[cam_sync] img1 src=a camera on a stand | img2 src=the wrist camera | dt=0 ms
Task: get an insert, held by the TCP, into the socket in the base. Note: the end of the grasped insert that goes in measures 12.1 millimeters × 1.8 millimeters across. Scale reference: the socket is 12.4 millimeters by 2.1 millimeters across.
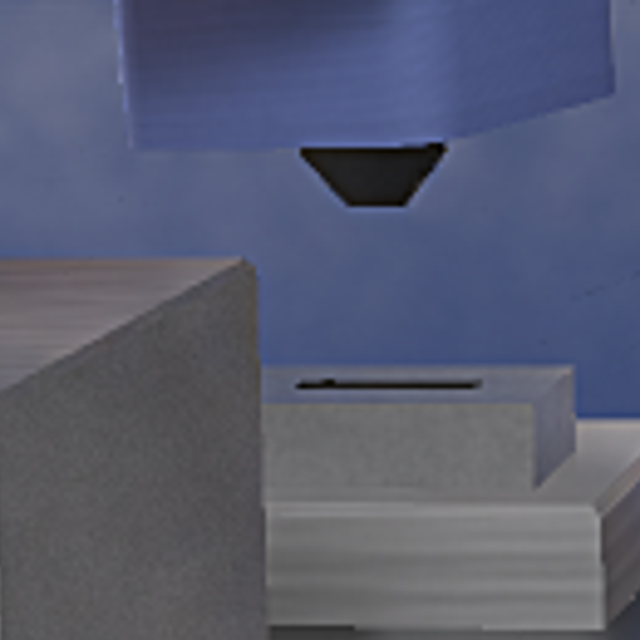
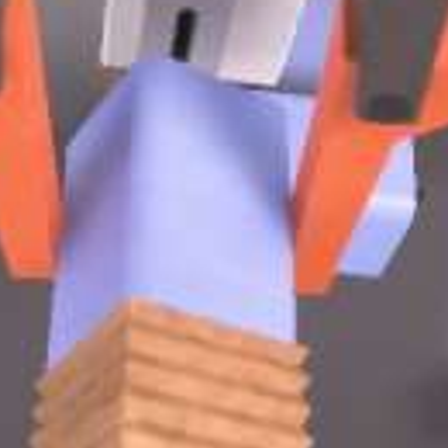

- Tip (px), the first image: (377, 205)
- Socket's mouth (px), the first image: (389, 384)
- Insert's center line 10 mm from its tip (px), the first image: (365, 60)
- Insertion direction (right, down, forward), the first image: [0.07, 0.94, 0.32]
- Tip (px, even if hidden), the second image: (177, 102)
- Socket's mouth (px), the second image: (183, 37)
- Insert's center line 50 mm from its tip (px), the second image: (166, 416)
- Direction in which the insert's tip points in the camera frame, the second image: [0.00, -0.86, 0.51]
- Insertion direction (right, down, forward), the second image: [0.01, -0.89, 0.46]
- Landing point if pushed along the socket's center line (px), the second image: (180, 35)
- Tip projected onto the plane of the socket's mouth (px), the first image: (381, 386)
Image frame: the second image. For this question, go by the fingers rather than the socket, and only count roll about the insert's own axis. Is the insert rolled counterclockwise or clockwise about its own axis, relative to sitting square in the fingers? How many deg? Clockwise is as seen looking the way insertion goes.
Clockwise, 27°
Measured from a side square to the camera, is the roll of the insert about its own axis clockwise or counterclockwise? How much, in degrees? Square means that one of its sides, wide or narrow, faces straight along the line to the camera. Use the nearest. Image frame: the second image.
Clockwise, 28°
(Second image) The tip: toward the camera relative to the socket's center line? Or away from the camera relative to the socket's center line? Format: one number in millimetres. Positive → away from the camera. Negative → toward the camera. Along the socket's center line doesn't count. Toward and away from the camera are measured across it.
0
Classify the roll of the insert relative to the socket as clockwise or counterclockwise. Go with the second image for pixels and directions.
Clockwise
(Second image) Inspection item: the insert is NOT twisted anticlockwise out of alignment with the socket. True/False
True
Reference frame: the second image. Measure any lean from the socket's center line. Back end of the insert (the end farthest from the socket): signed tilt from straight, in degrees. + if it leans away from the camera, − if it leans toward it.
-3°
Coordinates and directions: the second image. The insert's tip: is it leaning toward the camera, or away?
away
